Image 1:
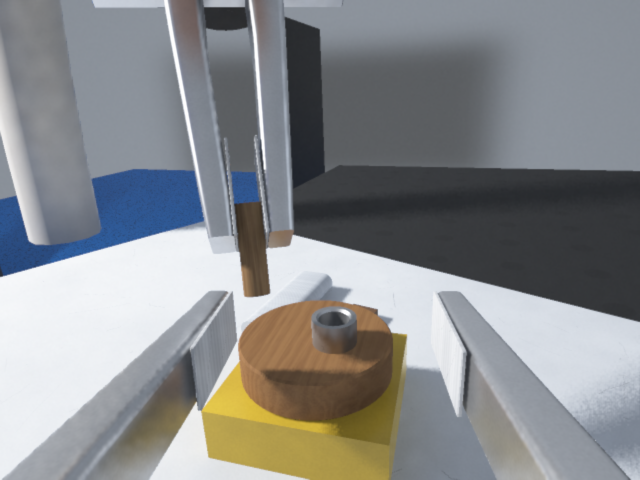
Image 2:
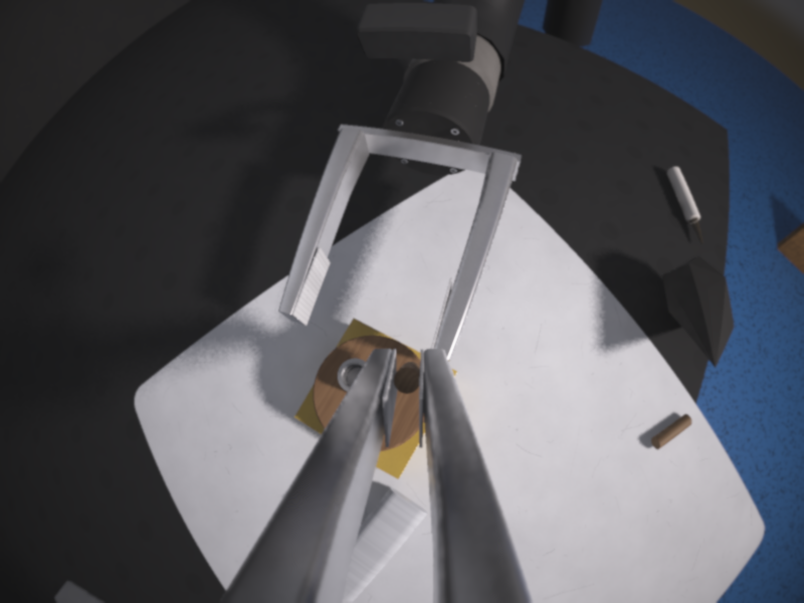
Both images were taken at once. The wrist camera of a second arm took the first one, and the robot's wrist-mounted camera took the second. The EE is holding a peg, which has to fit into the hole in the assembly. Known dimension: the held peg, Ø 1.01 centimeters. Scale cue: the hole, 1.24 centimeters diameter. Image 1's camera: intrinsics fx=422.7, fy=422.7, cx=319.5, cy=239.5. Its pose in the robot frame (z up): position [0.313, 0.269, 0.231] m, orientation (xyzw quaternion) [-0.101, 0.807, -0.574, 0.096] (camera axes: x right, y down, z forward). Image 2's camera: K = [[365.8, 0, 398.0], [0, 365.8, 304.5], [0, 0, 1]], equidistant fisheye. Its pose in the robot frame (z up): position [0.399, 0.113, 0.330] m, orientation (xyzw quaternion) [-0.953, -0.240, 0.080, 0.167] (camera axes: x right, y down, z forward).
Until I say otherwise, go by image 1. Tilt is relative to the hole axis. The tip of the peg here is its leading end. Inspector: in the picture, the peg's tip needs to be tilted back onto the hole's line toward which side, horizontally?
Left
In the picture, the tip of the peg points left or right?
right
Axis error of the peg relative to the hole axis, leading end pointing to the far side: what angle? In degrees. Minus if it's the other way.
-15.4
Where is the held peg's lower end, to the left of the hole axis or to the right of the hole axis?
Left
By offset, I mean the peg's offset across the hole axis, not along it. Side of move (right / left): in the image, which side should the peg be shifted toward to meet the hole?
Right
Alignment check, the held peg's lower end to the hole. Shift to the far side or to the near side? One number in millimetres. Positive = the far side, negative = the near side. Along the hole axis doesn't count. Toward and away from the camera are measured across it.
3.2
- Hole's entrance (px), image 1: (333,317)
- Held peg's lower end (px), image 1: (257,294)
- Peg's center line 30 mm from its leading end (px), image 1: (249,215)
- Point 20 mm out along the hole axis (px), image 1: (332,270)
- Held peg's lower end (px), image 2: (410,372)
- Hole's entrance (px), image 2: (354,375)
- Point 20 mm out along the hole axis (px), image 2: (346,367)
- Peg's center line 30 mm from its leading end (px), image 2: (407,379)
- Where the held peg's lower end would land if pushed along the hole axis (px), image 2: (411,377)
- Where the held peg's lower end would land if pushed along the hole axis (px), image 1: (260,326)
